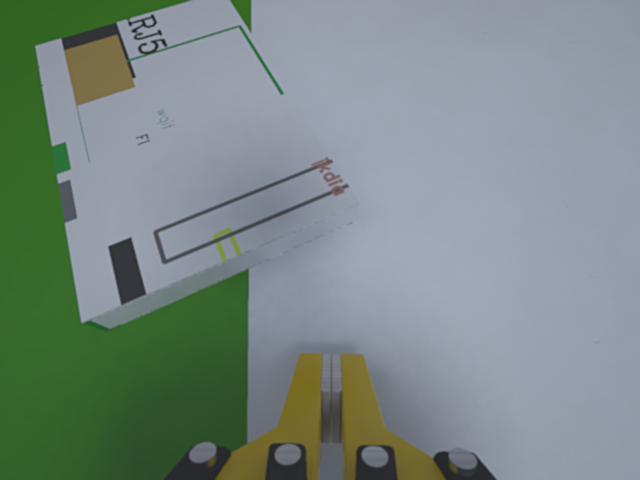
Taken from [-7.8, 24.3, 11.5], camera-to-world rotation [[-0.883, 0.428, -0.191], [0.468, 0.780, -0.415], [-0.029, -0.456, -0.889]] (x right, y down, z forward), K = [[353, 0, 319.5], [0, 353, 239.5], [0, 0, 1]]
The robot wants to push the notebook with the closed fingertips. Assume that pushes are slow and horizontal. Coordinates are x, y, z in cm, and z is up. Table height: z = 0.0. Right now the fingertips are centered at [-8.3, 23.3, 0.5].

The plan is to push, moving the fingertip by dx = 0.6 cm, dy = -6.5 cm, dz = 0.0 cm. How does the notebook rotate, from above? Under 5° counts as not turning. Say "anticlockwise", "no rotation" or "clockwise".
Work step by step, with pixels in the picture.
The push goes from [331, 377] to [231, 217].
In the picture, it goes mostly up.
The center of mass is at [177, 123].
The push's line passes through the center of mass.
Pushing up, through the center of mass, slides it with almost no turn.
Answer: no rotation
